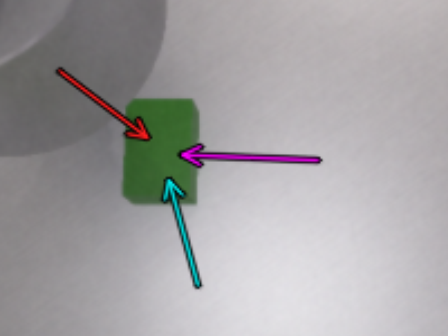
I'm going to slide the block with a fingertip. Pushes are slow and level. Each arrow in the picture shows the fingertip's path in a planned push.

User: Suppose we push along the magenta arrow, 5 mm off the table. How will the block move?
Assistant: It slides along with almost no turn.
